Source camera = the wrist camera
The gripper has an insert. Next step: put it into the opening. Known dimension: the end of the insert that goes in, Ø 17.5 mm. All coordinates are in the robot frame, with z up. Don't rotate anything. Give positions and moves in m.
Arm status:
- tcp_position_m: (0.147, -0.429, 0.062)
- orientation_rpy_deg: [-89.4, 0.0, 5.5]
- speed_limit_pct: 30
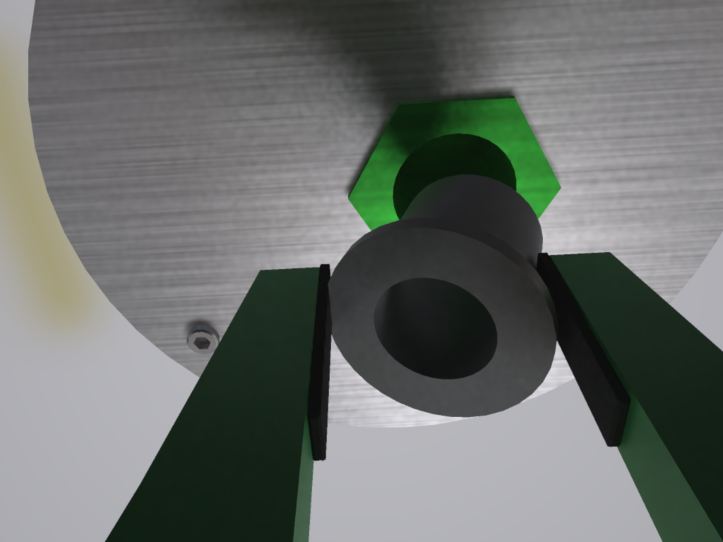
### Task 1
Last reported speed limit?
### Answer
30%
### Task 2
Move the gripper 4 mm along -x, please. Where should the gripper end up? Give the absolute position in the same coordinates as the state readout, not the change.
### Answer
(0.143, -0.429, 0.062)
